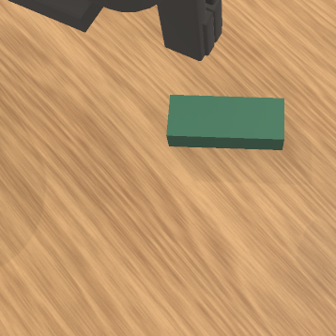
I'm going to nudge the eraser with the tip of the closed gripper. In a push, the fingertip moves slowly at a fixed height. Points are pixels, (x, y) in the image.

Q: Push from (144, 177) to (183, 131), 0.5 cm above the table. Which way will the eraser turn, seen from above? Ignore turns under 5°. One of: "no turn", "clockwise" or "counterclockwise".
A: clockwise
